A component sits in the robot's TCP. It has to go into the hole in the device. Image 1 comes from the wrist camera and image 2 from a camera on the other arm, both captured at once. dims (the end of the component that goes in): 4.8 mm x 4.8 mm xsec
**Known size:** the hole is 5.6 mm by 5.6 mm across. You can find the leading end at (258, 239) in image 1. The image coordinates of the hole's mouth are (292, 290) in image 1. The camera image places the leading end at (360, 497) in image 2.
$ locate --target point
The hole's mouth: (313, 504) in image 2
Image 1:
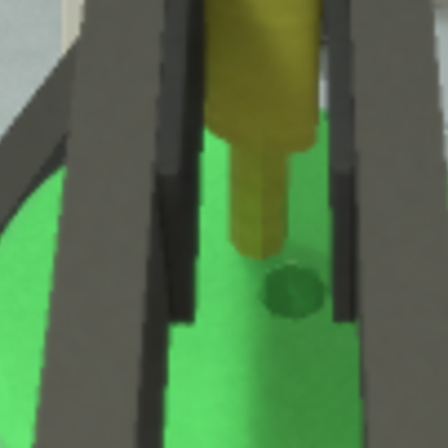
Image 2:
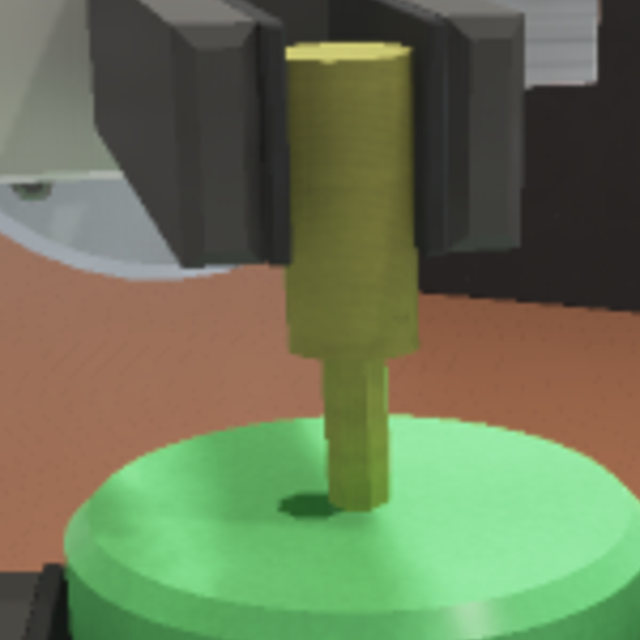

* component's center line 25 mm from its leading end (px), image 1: (262, 12)
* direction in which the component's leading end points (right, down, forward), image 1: [-0.01, 0.83, 0.56]
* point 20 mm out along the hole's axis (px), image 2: (307, 260)
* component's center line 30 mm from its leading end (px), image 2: (343, 119)
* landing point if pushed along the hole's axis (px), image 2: (360, 519)
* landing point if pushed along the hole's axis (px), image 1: (258, 252)

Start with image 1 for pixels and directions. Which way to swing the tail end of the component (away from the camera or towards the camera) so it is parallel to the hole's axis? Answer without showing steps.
towards

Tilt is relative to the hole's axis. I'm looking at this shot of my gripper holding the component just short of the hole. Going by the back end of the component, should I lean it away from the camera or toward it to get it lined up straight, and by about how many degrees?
Toward the camera, 5°

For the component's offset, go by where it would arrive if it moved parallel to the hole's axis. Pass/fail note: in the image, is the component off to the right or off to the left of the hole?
Off to the left

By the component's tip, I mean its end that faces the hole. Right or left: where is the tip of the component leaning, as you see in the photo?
left

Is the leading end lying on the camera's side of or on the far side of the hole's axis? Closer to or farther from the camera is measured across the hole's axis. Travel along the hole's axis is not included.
far side
